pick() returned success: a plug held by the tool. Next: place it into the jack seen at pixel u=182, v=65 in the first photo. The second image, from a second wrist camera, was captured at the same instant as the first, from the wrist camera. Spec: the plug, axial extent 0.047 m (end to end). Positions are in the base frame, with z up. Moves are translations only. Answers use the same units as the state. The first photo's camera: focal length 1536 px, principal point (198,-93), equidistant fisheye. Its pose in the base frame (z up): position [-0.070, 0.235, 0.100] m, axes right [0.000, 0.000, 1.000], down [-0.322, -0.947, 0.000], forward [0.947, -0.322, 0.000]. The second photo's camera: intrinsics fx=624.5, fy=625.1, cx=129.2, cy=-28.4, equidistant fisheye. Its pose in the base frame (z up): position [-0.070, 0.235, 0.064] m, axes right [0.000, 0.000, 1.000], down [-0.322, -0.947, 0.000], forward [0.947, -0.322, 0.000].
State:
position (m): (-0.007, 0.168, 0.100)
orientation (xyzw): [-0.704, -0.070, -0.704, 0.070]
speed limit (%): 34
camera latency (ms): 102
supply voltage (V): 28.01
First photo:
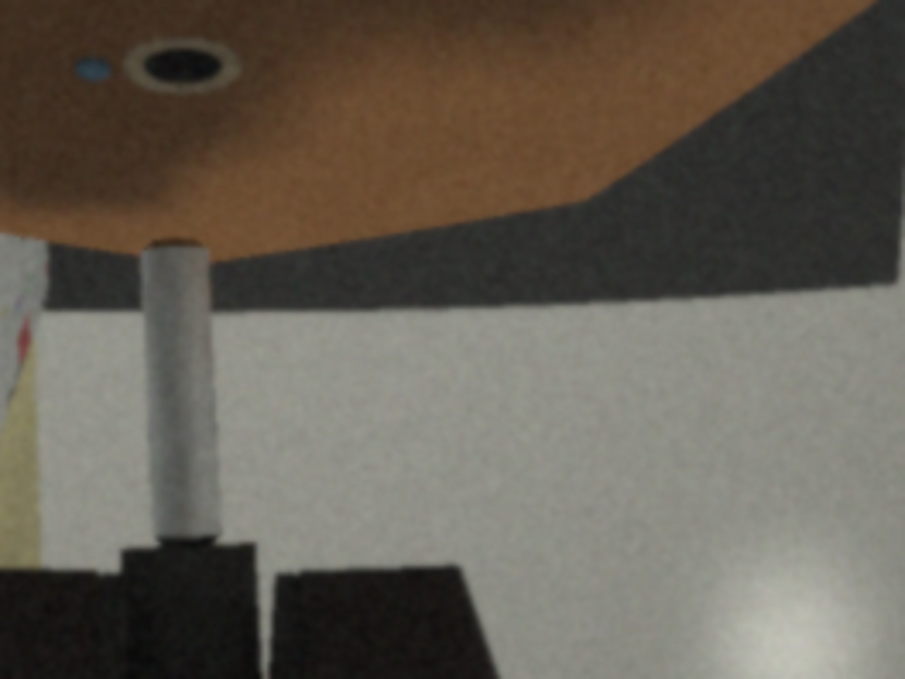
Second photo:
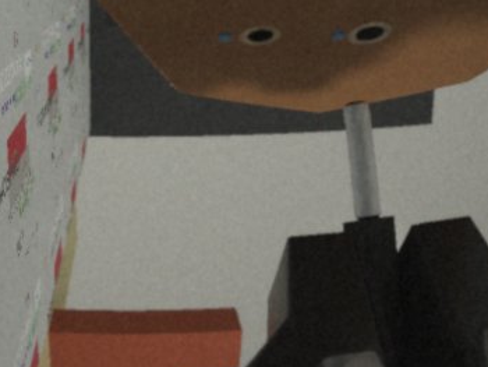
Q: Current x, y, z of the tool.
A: (-0.007, 0.168, 0.100)

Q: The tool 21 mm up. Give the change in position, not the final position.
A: (0.000, 0.000, 0.021)

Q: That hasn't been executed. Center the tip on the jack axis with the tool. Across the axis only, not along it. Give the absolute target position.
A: (-0.012, 0.175, 0.101)
